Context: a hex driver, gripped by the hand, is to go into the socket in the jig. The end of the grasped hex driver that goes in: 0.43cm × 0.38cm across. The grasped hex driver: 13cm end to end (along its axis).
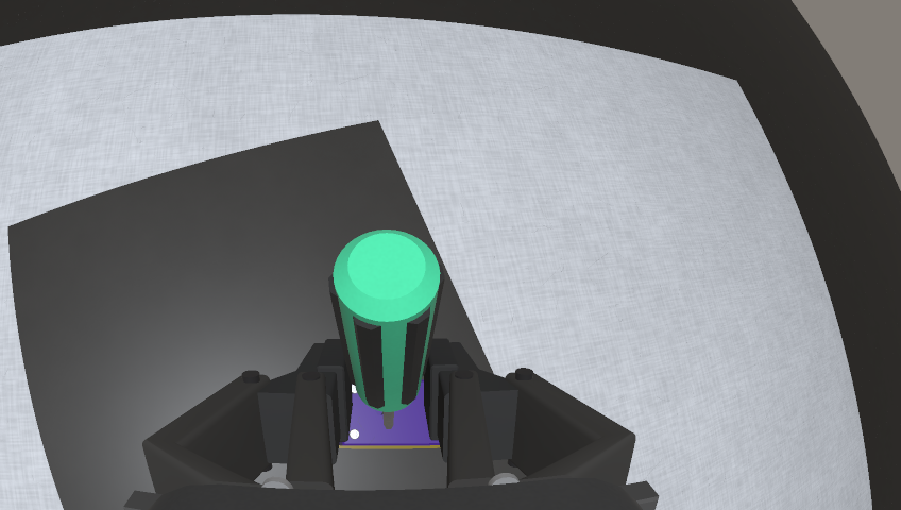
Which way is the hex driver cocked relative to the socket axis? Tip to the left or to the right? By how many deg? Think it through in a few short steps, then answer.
Tip at (388, 424)
50 mm back along its center line: (387, 391)
If it were straight, that would be at (418, 418)
The difference has a component of 29.9 px to the left
At about 2.93 px/mm, that's 29.9 / 2.93 = 10.2 mm
Its back end leans asin(10.2 / 50) = 12° that way, so its tip points to the right
Answer: right, 12 deg
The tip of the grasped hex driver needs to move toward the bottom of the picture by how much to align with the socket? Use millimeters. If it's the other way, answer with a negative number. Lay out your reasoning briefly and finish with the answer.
Tip at (388, 424), socket at (379, 410)
Gap along the axis ≈ 23.7 mm
Pushed straight in, it lands at (378, 426)
Its miss has a component of 16.6 px toward the bottom of the picture
Scale that way ≈ 2.06 px/mm
Offset = 16.6 / 2.06 = 8.1 mm
Answer: -8.1
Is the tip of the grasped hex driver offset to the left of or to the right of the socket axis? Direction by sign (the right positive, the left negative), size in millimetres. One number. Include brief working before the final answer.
Tip at (388, 424), socket at (379, 410)
Gap along the axis ≈ 23.7 mm
Pushed straight in, it lands at (378, 426)
Its miss has a component of 0.7 px to the left
Scale that way ≈ 2.06 px/mm
Offset = 0.7 / 2.06 = 0.3 mm
Answer: -0.3
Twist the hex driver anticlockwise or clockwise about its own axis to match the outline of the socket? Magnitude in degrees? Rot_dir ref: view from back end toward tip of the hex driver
Unclear from this view: probably between 22 deg clockwise and 6 deg anticlockwise. A closer look or another angle would help.
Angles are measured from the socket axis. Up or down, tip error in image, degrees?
Down 10°
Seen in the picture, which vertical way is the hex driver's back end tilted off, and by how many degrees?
Up, 10°
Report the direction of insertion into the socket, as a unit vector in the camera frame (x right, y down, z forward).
[-0.31, 0.35, 0.88]
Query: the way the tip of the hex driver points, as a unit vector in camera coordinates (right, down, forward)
[-0.10, 0.53, 0.84]
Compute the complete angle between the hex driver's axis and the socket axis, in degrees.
16 deg
